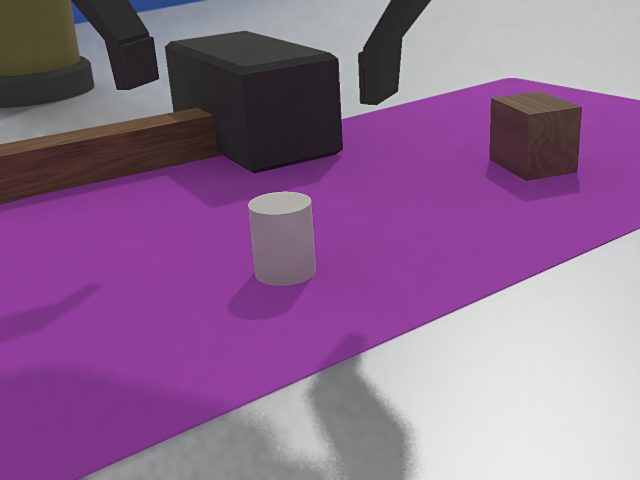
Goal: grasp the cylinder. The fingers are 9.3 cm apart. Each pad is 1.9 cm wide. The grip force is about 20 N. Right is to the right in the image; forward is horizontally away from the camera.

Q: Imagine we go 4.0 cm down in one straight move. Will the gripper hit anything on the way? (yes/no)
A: no
